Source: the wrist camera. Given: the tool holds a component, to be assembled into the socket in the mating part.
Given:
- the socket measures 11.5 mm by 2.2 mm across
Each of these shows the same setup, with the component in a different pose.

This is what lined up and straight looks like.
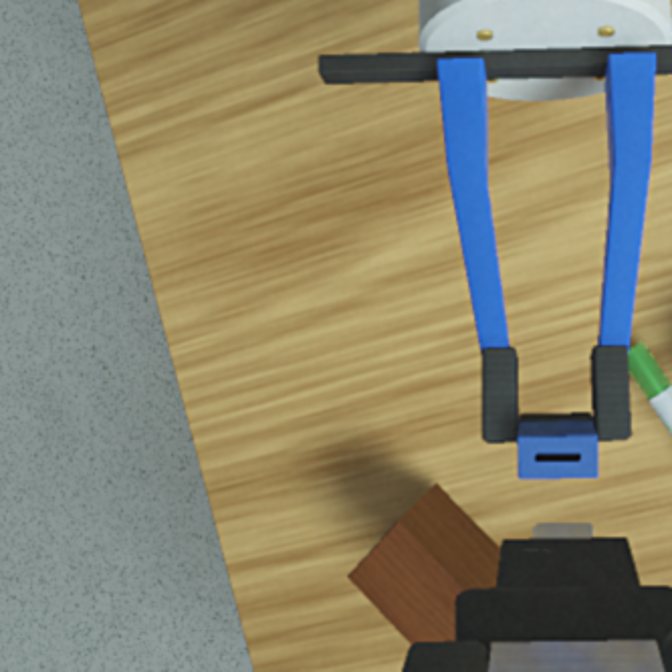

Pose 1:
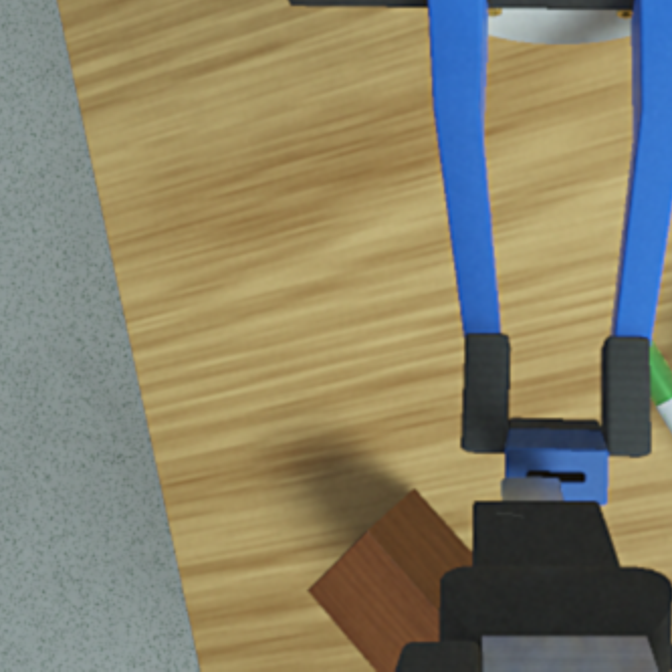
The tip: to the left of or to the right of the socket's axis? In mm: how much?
4.9 mm left
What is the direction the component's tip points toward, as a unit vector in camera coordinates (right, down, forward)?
[-0.05, -0.08, 1.00]

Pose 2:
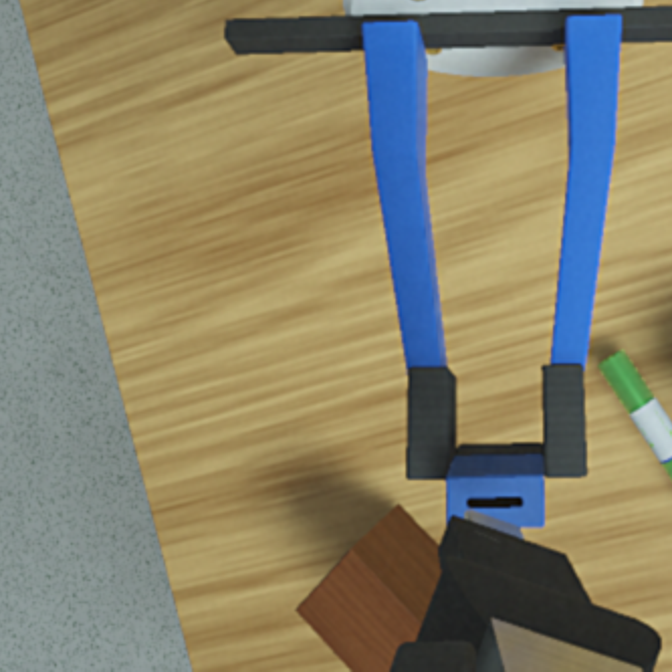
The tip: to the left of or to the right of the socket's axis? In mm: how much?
0.0 mm
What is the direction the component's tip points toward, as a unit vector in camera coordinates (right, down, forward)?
[-0.14, 0.02, 0.99]

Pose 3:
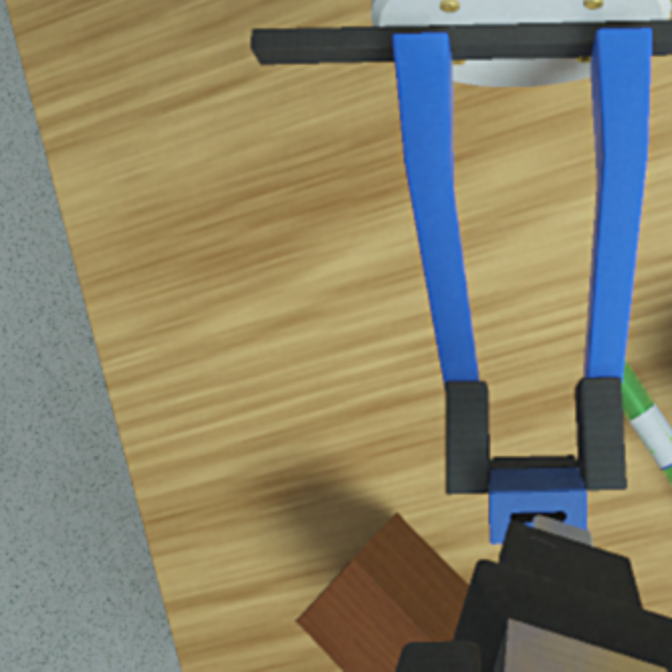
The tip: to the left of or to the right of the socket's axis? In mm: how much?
4.3 mm right
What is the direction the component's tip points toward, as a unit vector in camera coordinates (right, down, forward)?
[0.03, 0.04, 1.00]

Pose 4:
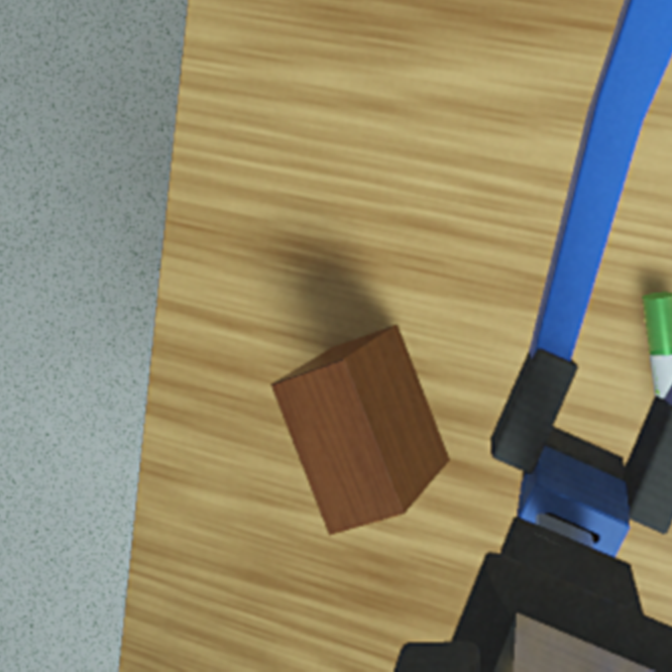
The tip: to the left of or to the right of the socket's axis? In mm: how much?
1.6 mm left
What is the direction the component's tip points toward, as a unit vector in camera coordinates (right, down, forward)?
[0.03, 0.04, 1.00]

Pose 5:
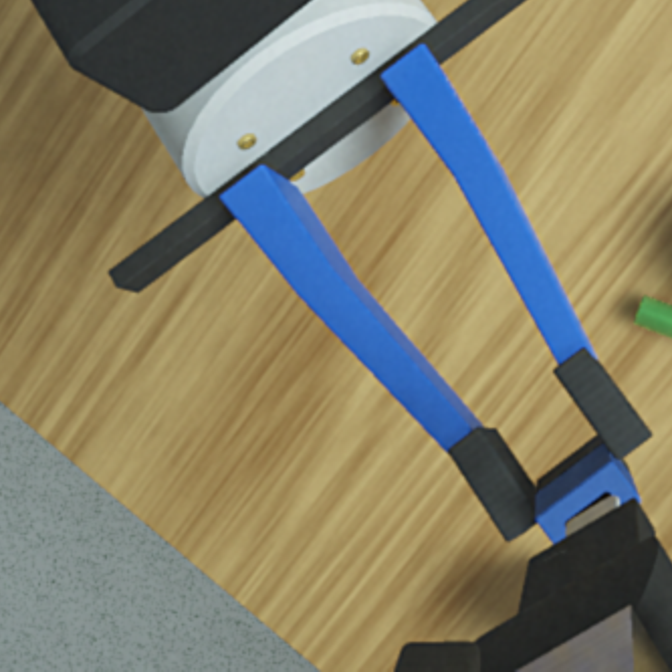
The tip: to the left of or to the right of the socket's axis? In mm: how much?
0.8 mm right
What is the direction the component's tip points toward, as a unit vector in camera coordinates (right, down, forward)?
[0.10, 0.00, 1.00]

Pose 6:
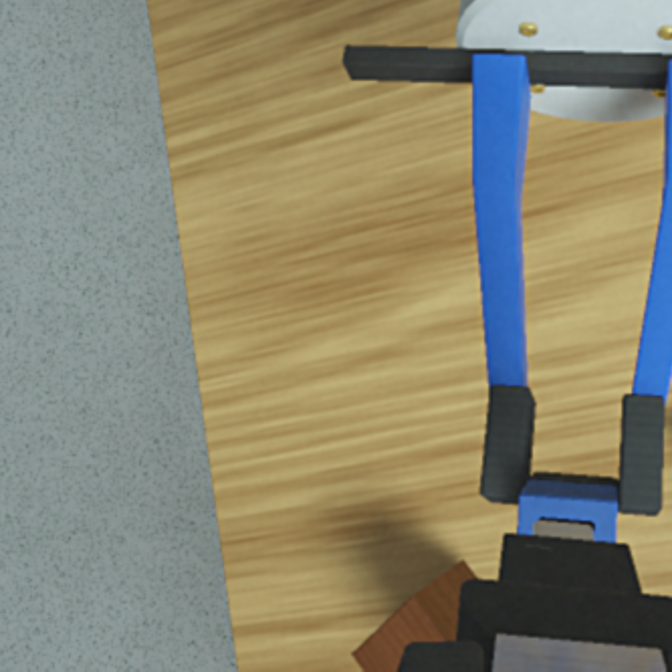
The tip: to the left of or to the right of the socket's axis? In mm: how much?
0.0 mm
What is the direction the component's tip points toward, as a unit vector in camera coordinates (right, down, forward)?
[0.03, 0.04, 1.00]

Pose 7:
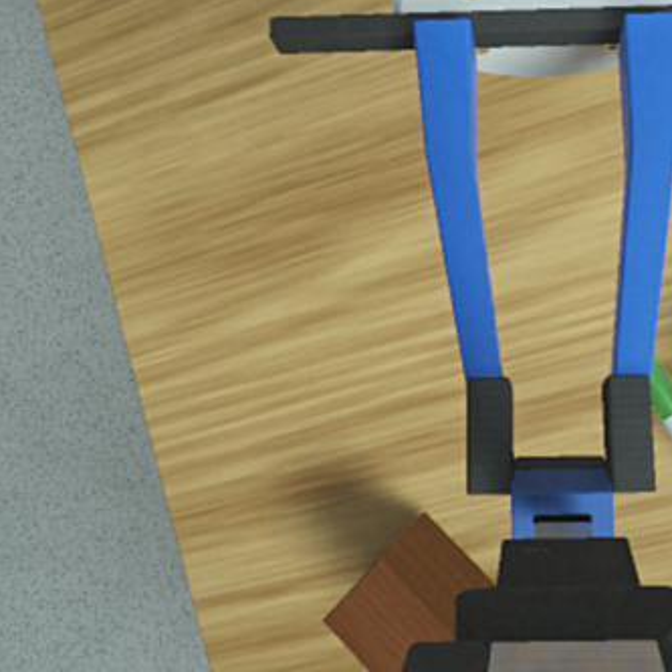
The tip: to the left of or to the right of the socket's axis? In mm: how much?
0.0 mm
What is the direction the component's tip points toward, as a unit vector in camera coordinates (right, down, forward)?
[0.03, 0.04, 1.00]
